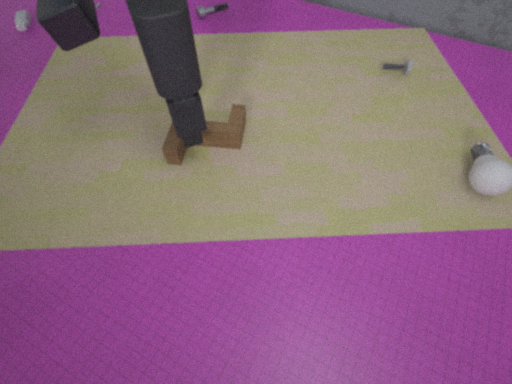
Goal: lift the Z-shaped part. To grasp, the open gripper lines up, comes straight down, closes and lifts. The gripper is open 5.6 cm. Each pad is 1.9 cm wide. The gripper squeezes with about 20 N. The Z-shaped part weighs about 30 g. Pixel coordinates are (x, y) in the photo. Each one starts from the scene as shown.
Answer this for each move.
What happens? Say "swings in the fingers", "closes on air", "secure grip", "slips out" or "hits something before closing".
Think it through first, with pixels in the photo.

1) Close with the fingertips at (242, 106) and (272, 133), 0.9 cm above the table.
Way in: clear.
The fingers overlap it by 1.5 cm from their tips.
They meet a corner or a slope.
That's too steep for friction to hold.
Answer: slips out

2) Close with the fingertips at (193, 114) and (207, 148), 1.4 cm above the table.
Way in: clear.
The fingers overlap it by 1.1 cm from their tips.
Width at the pads: 2.6 cm
Once gripped, the pads press on it head-on.
Weight: about 30 g
Center of mass: (207, 133), 0.7 cm horizontally from the middle of where it's gripped
The pads can hold that.
Answer: secure grip
